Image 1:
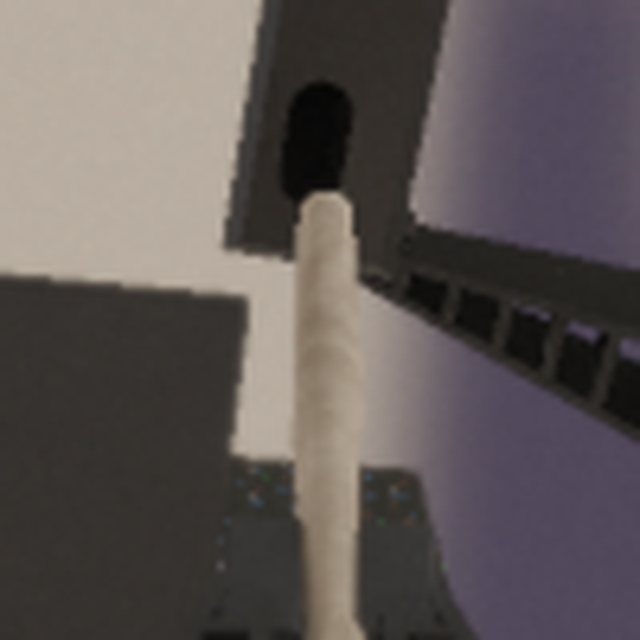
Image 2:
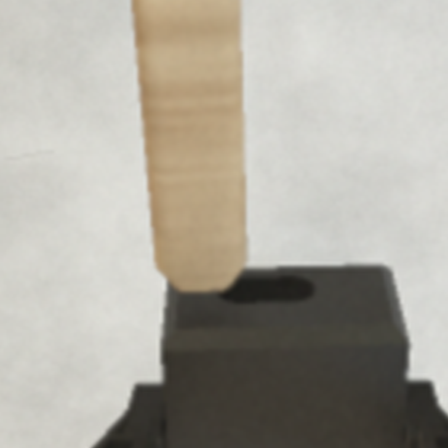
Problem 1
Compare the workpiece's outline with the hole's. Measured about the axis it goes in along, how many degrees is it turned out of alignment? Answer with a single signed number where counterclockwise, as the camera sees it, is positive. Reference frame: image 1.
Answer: +5.0 degrees
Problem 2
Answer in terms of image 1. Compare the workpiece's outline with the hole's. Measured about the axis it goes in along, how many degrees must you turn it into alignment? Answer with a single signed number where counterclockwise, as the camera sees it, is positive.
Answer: -5.0 degrees
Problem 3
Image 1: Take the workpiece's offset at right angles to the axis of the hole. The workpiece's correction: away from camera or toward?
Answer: Toward the camera.
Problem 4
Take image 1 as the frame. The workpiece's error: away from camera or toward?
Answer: Away from the camera.
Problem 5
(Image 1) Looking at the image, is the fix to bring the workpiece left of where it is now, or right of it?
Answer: The fix is to bring it left.
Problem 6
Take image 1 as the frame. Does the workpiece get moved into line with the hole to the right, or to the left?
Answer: left
